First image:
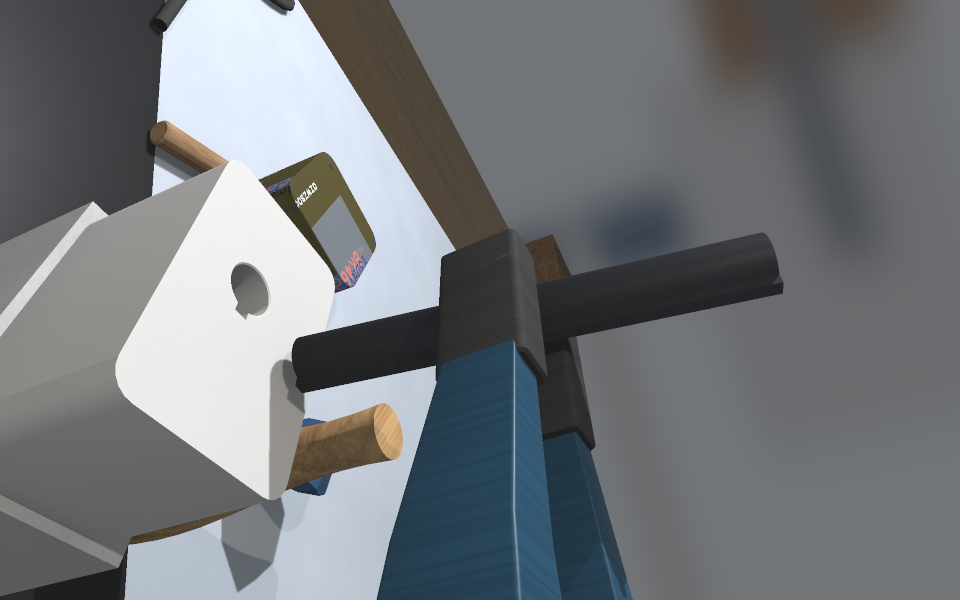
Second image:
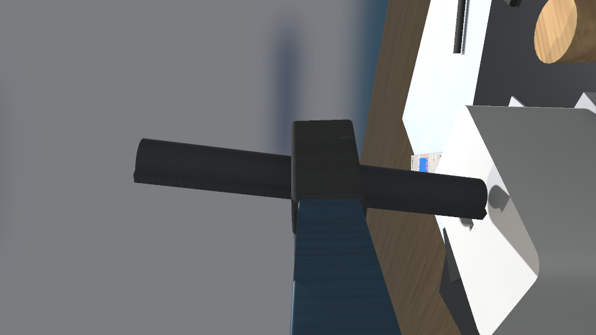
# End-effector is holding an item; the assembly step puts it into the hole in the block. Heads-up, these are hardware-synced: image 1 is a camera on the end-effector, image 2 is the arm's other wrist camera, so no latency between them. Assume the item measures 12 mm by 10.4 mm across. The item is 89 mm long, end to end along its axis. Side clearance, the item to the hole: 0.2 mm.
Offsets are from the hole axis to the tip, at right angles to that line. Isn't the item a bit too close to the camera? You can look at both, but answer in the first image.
No

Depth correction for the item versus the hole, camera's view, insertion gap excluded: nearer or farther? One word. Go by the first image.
nearer

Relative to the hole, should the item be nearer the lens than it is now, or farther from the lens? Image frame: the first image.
Nearer

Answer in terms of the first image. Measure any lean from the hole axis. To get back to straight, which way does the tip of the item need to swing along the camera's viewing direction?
Away from the camera

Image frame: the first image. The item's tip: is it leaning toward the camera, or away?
toward

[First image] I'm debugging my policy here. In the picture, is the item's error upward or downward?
Downward

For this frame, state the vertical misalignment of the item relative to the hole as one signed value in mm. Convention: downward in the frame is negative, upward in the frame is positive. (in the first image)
-17.1 mm

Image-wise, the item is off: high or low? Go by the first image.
Low

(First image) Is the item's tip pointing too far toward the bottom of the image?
No

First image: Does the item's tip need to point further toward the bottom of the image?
Yes

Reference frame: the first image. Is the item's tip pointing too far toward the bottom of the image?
No
